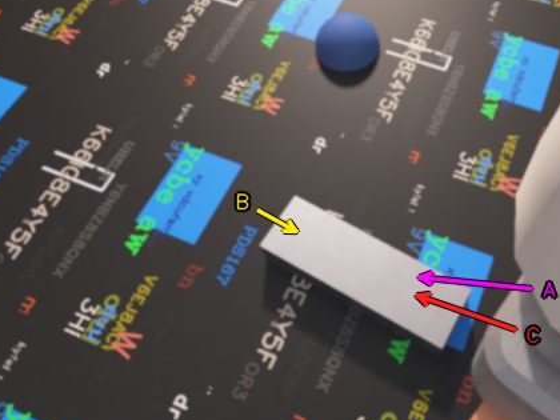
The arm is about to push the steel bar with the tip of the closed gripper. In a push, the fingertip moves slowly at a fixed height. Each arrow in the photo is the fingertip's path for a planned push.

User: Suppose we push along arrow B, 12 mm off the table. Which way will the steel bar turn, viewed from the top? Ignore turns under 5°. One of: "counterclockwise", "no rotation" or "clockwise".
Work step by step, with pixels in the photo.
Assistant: The push goes from [258, 210] to [296, 231].
In the photo, it goes mostly right.
The center of mass is at [364, 273].
The push's line passes through the center of mass.
Pushing right, through the center of mass, slides it with almost no turn.
Answer: no rotation
